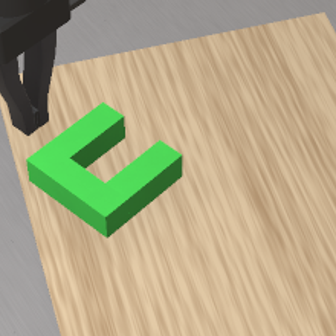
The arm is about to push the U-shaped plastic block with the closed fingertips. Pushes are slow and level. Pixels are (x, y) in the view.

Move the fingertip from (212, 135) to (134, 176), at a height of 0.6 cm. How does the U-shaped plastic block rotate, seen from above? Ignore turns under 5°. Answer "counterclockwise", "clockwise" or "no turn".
clockwise

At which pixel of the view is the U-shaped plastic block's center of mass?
(99, 172)

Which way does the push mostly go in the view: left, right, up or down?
left
